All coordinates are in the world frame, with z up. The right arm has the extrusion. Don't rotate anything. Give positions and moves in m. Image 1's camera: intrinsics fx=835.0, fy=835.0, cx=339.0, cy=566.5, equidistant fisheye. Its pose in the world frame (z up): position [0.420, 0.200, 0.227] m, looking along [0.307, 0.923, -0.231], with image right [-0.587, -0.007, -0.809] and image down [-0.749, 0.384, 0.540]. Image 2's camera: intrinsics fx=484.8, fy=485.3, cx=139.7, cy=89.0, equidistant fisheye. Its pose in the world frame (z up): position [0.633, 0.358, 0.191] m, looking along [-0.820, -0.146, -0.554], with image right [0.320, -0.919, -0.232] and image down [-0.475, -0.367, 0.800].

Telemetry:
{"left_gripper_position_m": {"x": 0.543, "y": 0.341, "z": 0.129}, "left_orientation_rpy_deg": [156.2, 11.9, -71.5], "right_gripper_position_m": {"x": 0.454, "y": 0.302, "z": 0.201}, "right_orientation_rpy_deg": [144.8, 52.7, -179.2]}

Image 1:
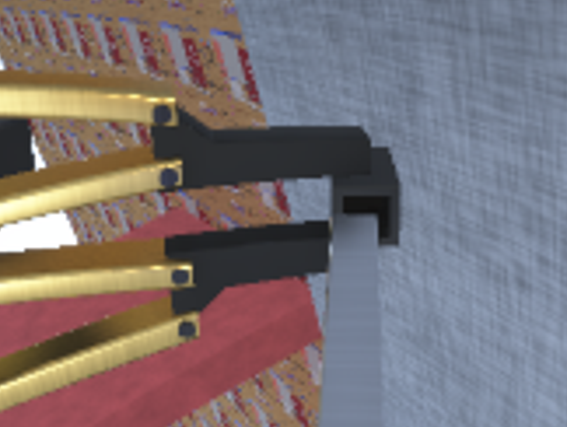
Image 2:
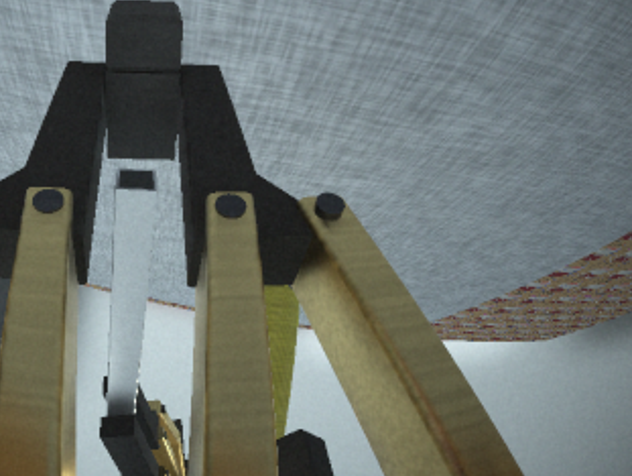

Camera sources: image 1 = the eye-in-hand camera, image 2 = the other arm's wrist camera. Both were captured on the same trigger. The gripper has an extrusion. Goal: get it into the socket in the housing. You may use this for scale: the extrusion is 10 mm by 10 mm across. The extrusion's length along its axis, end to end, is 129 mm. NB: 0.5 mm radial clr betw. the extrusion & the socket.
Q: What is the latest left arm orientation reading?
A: [156.2, 11.9, -71.5]
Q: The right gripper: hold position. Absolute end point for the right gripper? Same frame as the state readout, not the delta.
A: {"x": 0.454, "y": 0.302, "z": 0.201}
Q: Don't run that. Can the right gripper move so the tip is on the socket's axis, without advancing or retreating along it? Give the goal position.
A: {"x": 0.452, "y": 0.301, "z": 0.198}
